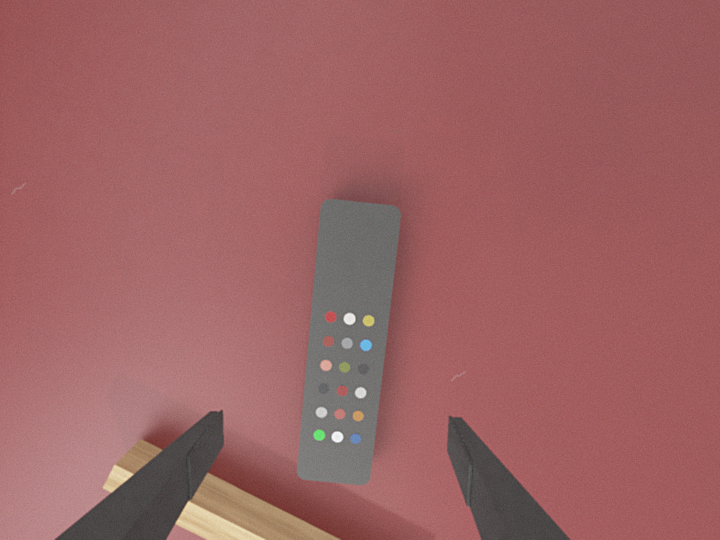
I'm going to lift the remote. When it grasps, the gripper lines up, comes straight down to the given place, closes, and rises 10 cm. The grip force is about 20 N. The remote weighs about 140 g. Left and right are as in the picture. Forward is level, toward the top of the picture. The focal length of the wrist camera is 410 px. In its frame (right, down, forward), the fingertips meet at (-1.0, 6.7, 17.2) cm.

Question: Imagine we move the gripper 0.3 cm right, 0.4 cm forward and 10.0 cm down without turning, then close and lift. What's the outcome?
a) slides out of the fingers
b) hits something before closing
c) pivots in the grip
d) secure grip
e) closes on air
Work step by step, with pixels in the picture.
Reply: Open fingertips: (277, 343) and (420, 347)
Their height above the table: 1.1 cm
Way in: clear.
The fingers overlap it by 0.9 cm from their tips.
Width at the pads: 5.0 cm
Once gripped, the pads press on it about 5° from head-on.
Weight: about 140 g
Center of mass: (347, 344), 0.1 cm horizontally from the middle of where it's gripped
The pads can hold that.
Answer: d
